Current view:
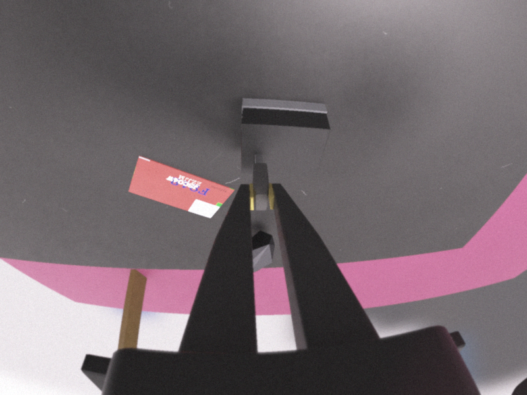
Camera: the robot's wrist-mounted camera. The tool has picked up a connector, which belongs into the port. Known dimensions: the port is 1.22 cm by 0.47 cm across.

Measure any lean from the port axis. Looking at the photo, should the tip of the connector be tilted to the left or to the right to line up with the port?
To the right.
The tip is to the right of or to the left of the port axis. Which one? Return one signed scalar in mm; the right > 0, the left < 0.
0
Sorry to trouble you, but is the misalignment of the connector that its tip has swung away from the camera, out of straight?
Yes
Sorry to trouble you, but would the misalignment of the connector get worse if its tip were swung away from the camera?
Yes
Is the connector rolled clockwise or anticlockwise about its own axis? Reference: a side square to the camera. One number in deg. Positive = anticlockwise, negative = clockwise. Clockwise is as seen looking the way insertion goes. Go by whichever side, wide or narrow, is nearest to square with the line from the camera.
-4
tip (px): (258, 161)
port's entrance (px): (258, 160)
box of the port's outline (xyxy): [254, 153, 262, 167]
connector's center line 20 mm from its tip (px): (260, 183)
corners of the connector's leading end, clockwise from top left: (254, 153), (262, 153), (261, 168), (254, 168)
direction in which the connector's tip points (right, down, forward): [-0.06, -0.72, 0.69]
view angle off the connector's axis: 39 degrees
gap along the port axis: 2 mm
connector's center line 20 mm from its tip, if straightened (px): (258, 186)
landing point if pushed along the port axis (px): (258, 159)
